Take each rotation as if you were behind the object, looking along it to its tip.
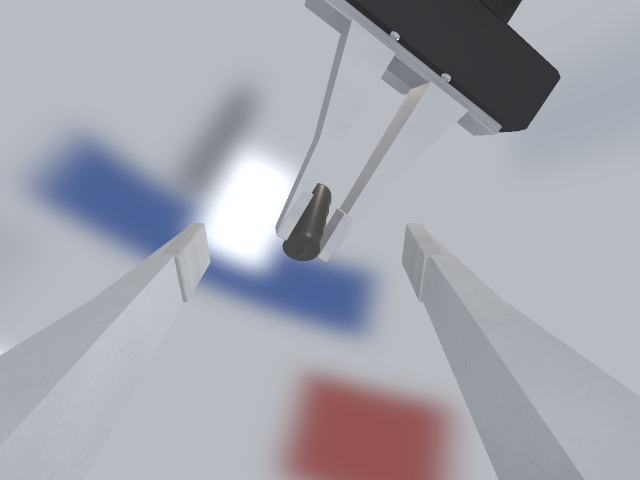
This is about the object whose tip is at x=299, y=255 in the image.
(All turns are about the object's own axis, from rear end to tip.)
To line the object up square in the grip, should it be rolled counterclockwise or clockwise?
clockwise
